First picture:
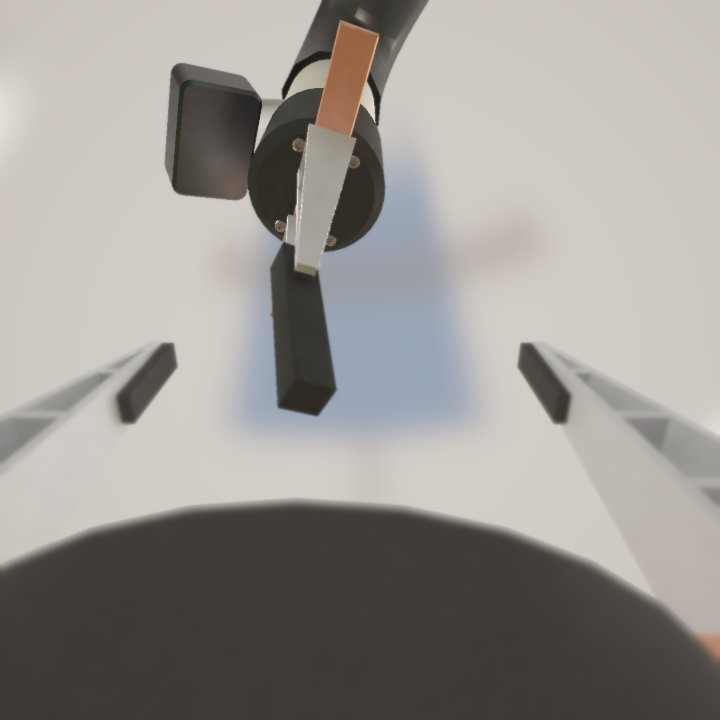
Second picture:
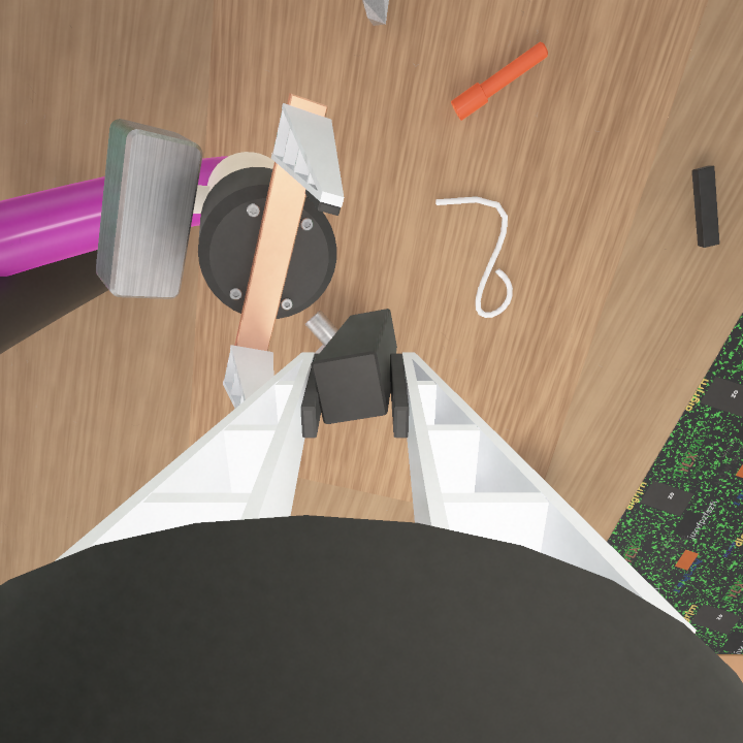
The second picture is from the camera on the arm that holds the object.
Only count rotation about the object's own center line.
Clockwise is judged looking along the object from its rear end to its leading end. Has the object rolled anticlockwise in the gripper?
Yes
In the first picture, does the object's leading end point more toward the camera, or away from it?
Toward
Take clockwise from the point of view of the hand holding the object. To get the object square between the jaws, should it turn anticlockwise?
No
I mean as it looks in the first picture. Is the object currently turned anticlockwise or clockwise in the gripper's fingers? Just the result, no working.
Clockwise
